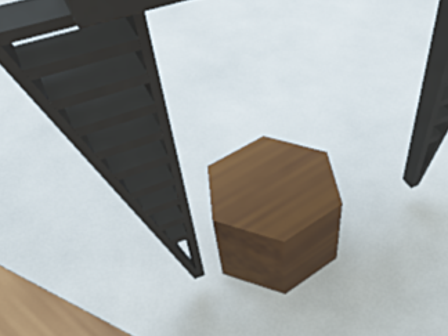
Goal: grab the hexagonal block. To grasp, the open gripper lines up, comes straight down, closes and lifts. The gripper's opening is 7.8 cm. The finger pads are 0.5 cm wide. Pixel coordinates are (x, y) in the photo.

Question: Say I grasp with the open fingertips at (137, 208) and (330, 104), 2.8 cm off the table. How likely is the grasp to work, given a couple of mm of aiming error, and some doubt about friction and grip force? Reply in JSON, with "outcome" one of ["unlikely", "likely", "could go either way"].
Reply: {"outcome": "could go either way"}
